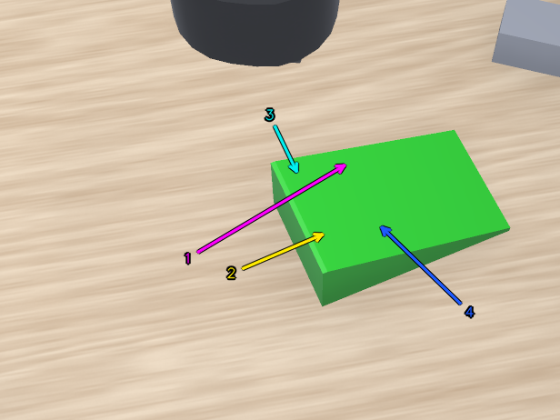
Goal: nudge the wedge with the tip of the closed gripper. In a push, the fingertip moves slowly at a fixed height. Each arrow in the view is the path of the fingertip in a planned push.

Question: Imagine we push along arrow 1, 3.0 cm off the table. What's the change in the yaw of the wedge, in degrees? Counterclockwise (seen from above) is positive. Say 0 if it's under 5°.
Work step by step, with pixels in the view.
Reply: The push goes from [198, 251] to [344, 165].
In the view, it goes mostly right.
The center of mass is at [366, 214]. Projected to the push's height, it's at [368, 194].
The push's line passes above the center of mass.
Pushing right, above the center of mass, turns it clockwise.
Answer: -29
